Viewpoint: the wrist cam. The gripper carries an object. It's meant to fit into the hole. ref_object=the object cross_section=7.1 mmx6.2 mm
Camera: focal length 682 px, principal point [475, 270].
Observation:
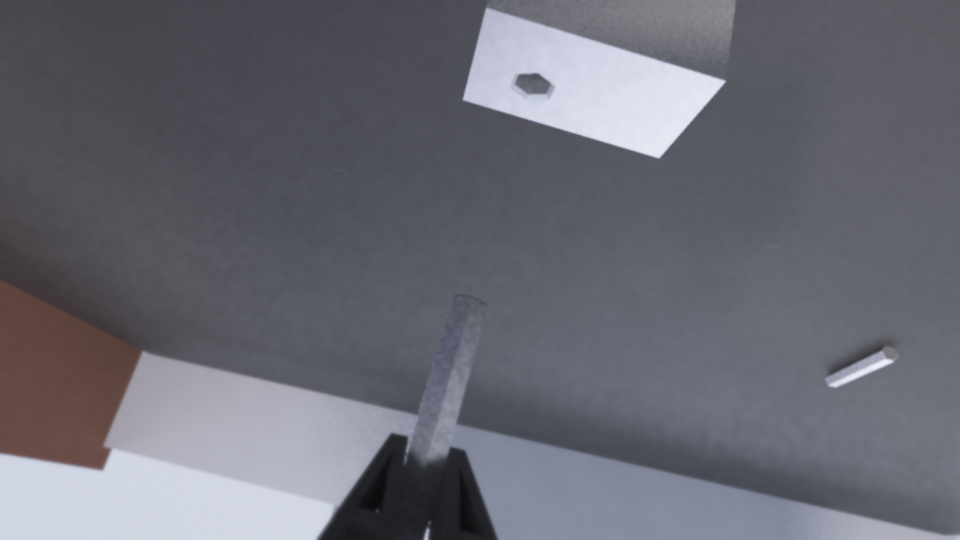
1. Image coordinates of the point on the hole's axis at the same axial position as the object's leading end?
[480, 300]
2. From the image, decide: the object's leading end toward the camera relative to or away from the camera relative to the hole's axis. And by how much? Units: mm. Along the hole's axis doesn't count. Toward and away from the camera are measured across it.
1.6 mm away
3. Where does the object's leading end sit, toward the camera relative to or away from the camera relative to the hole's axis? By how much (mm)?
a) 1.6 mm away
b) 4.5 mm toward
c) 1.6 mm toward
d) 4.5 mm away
a
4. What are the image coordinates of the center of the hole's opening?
[532, 87]
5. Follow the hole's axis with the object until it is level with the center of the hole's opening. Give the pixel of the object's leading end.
[522, 89]
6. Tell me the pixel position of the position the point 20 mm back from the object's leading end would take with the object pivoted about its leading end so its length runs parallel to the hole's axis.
[441, 413]
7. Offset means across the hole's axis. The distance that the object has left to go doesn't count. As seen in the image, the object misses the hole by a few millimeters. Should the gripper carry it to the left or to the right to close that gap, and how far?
To the right, 1.7 mm
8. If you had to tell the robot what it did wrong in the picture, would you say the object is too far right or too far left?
I'd say it's too far left.
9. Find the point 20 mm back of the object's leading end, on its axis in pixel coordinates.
[438, 412]
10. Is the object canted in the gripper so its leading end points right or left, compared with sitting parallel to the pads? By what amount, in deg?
3° right
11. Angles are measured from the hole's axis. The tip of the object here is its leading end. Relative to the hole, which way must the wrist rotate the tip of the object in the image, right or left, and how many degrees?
Left, 2 degrees
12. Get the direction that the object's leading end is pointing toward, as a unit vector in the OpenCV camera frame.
[0.26, -0.91, 0.32]
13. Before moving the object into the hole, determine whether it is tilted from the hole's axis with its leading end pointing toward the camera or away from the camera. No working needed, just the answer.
Toward
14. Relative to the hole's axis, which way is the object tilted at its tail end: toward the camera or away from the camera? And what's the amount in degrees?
2° away
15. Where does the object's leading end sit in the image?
[469, 300]
